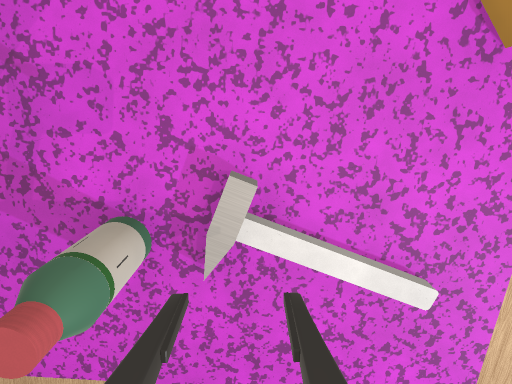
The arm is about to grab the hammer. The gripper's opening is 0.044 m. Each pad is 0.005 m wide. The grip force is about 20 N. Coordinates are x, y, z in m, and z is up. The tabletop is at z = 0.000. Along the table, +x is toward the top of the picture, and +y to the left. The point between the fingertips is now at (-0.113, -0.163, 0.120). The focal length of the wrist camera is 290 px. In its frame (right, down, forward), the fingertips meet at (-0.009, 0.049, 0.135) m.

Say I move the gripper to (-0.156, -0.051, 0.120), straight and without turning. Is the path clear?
No.

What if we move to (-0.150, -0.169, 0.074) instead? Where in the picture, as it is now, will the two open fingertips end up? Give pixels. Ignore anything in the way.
(216, 306) and (284, 305)

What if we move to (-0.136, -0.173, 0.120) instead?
(213, 340) and (304, 339)

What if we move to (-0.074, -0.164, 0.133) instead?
(180, 228) and (293, 228)

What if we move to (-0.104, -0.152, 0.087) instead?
(182, 249) and (259, 248)
